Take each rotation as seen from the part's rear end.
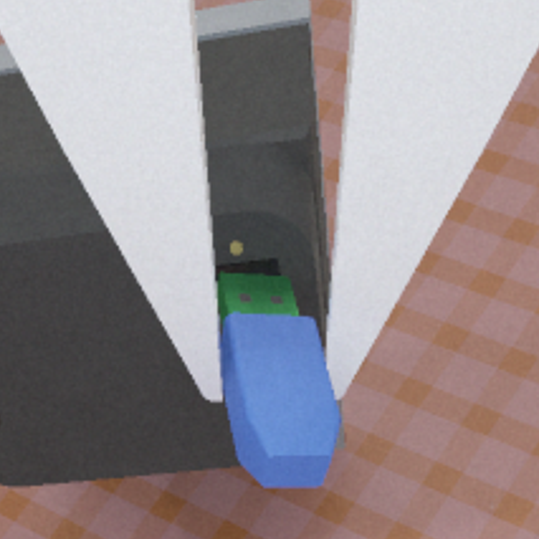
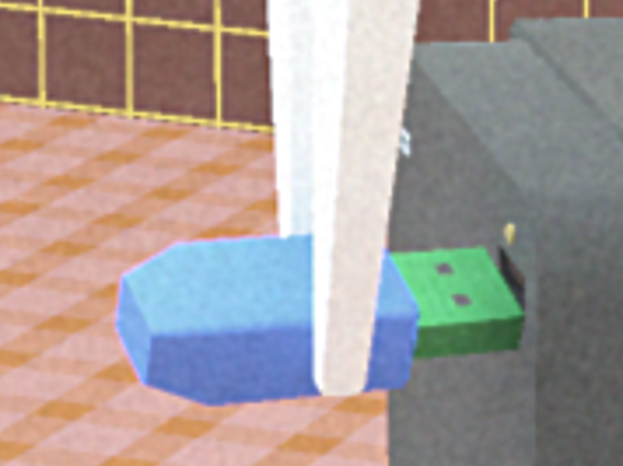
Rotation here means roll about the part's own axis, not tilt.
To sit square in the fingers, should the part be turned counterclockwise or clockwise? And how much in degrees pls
Counterclockwise, 12 degrees

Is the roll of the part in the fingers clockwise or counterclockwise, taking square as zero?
Clockwise
